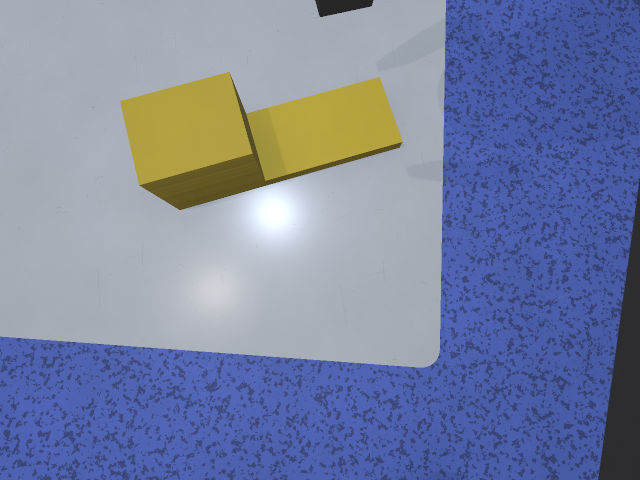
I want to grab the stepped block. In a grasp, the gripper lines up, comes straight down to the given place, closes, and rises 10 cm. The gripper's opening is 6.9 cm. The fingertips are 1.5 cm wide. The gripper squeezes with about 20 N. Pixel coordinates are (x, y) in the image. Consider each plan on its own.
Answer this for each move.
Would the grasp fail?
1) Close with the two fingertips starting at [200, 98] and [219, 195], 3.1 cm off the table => No.
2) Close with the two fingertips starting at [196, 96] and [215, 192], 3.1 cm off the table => No.
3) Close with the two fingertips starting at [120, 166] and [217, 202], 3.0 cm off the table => Yes.
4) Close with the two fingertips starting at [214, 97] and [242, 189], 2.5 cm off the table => No.
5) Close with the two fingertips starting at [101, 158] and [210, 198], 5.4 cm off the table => Yes.
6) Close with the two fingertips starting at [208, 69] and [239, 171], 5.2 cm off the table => No.
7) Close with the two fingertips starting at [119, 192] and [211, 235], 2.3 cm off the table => Yes.
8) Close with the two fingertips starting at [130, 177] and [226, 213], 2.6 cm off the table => Yes.
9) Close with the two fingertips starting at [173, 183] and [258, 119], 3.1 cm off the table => Yes.
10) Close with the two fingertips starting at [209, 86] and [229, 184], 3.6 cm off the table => No.
